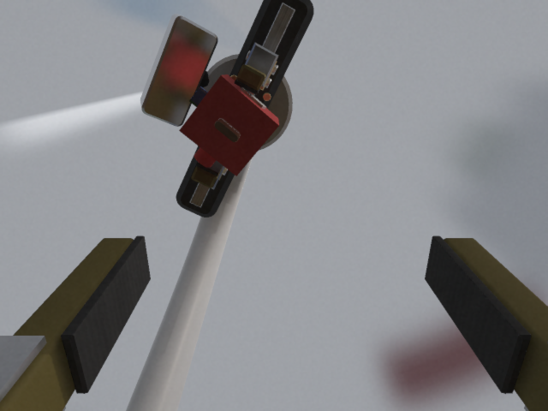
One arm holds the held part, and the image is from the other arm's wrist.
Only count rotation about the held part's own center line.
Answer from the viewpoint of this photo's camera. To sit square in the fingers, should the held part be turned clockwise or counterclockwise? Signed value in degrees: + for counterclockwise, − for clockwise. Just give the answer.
+13
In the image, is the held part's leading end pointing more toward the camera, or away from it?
toward
